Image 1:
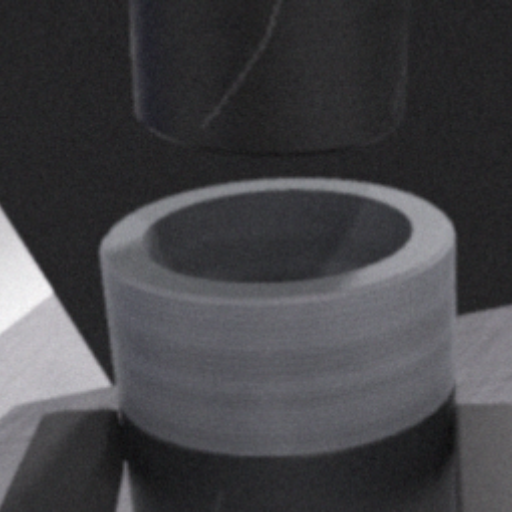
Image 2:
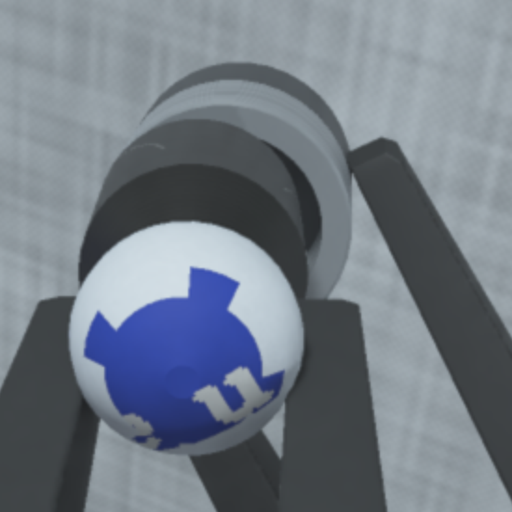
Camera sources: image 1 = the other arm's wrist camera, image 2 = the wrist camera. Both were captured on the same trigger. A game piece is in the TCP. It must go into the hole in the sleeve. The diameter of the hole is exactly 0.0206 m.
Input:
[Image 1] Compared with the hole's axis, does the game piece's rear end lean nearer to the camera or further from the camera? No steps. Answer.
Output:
nearer
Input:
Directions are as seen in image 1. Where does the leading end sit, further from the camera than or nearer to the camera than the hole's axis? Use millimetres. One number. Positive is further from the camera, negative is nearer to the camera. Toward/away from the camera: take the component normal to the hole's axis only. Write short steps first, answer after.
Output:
Image 1: leading end at [270, 114], hole at [277, 232]
Image 2: leading end at [199, 218], hole at [225, 228]
Let g be the gap along the axis, d the offset away from image 1's camera, and s the offset to the right in image 1
s ≈ 0.1 mm
In image 1 it looks 8.8 mm out along the axis: 0.94 g + 0.34 d = 8.8
In image 2 it looks -2.8 mm across the axis (right is positive): -0.75 d + 0.66 s = -2.8
Solving: g = 8.0 mm, d = 3.8 mm
Final answer: 3.8
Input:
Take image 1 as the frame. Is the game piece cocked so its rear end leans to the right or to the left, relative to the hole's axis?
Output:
right
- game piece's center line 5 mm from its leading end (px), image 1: [270, 48]
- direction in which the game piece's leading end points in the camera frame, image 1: [-0.03, 0.86, 0.52]
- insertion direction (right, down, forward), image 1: [0.03, 0.87, 0.49]
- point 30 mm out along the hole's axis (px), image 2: [197, 322]
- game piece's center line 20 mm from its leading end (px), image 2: [193, 279]
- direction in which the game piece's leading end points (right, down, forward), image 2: [-0.03, -0.38, 0.92]
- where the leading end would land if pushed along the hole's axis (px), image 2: [206, 197]
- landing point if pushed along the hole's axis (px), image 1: [277, 216]
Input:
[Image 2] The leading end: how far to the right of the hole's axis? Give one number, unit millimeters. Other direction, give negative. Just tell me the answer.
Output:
-2.9
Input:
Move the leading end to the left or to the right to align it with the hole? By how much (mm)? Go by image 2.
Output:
2.9 mm right
